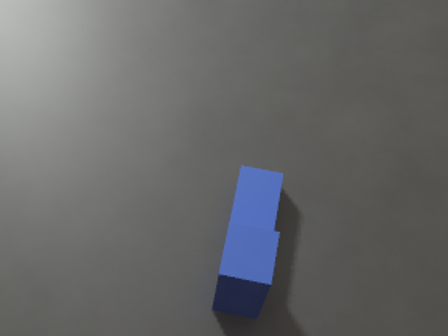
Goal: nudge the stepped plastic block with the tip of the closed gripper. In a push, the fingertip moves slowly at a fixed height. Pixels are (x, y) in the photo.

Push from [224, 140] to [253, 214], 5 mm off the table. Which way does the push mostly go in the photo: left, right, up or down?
down

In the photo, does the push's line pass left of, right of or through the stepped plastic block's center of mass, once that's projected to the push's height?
Right of it

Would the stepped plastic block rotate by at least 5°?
Yes
